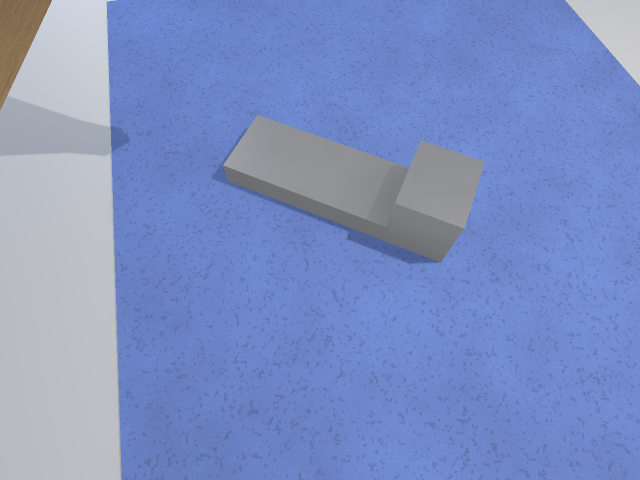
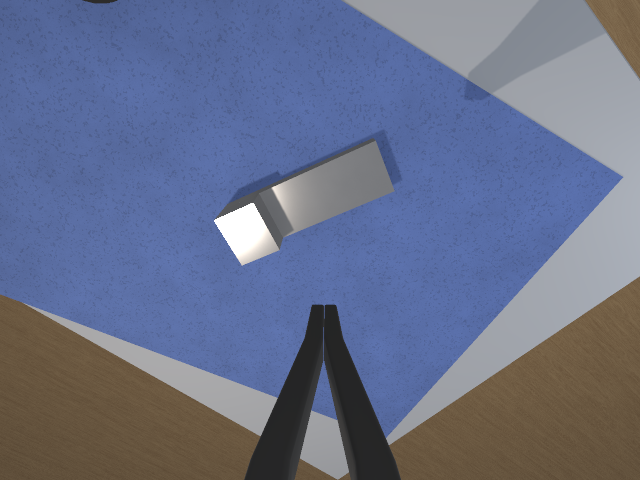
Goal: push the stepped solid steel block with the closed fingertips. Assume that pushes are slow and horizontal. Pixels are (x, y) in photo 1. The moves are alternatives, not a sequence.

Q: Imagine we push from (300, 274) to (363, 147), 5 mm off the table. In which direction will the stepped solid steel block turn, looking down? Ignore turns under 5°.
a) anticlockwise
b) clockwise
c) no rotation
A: b

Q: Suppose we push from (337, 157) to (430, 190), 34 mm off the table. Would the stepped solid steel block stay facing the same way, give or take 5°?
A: Yes

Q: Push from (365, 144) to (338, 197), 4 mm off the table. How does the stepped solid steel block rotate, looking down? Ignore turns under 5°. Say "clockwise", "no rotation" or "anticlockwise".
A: anticlockwise
